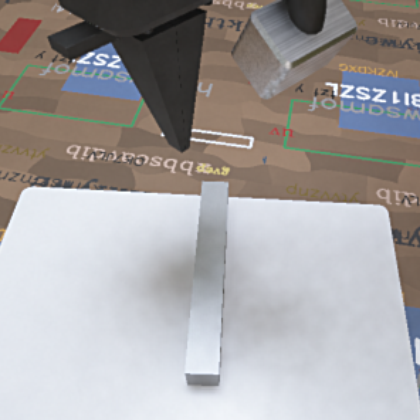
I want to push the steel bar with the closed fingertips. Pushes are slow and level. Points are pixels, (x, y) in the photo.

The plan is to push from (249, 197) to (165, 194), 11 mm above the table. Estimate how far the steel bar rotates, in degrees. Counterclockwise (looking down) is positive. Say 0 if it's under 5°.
29
